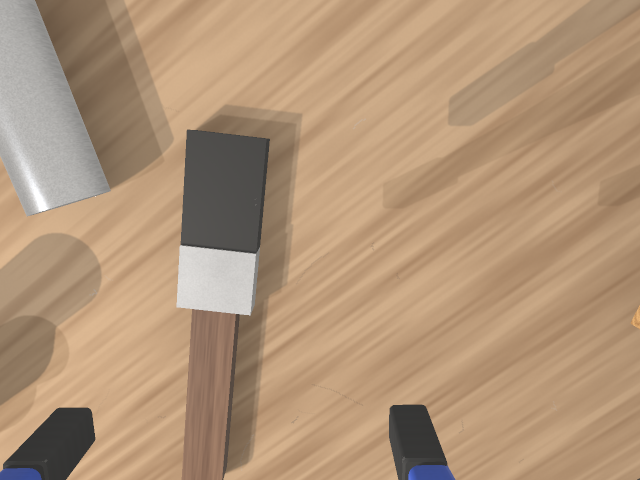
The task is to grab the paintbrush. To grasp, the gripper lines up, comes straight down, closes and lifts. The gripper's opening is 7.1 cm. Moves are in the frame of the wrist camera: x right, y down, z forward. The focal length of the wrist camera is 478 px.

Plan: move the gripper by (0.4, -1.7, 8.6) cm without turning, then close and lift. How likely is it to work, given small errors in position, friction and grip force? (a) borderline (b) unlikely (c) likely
b

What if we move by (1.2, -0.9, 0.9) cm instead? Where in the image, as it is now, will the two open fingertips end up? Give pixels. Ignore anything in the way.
(155, 376) and (428, 374)

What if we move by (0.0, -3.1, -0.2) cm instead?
(89, 297) and (390, 294)

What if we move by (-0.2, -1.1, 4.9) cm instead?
(157, 338) and (363, 336)
